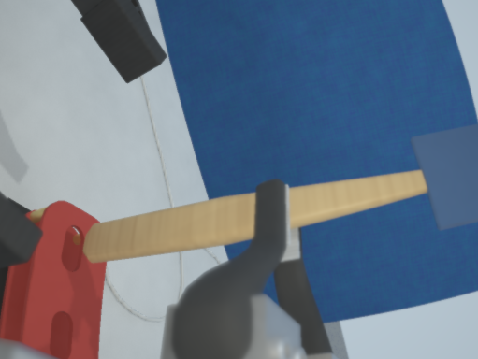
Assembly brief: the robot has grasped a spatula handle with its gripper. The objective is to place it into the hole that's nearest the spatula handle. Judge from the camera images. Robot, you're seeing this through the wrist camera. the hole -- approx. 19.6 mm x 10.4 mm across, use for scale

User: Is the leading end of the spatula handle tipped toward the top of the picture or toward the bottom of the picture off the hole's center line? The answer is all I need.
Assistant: up
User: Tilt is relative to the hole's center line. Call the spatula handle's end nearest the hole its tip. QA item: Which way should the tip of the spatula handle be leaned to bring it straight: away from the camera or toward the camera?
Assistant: The tip should be leaned 3° away from the camera.
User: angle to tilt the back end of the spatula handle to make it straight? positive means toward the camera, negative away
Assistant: +3°
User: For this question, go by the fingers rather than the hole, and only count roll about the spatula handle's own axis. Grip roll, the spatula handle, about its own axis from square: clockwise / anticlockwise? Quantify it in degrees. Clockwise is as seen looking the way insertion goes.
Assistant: 8° anticlockwise
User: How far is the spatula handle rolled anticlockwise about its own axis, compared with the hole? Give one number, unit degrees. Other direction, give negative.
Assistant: -2
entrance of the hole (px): [73, 248]
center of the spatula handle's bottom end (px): [87, 244]
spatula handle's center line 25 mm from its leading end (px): [136, 236]
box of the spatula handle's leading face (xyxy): [83, 232, 92, 255]
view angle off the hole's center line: 39°
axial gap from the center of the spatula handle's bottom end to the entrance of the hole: 9.9 mm
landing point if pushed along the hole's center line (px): [72, 247]
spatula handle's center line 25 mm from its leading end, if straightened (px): [133, 234]
